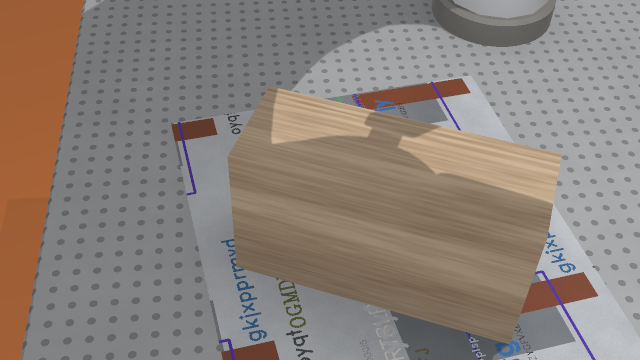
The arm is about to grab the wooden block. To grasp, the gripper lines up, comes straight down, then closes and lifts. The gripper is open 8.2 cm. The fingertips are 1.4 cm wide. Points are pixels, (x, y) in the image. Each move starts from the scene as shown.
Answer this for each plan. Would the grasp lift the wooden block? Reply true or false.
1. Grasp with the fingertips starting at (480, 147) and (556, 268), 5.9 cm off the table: false
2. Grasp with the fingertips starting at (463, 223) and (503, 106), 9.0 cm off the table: false
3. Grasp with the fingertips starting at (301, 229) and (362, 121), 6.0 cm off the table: true
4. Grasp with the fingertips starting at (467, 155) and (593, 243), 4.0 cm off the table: false
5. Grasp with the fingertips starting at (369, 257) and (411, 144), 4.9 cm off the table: true
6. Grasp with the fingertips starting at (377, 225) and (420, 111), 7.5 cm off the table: true
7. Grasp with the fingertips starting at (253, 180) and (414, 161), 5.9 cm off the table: false
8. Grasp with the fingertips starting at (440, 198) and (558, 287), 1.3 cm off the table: false
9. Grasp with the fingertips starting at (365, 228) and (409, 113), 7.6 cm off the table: true
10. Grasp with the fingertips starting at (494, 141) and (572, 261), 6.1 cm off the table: false
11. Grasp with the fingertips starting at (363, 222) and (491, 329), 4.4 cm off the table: false
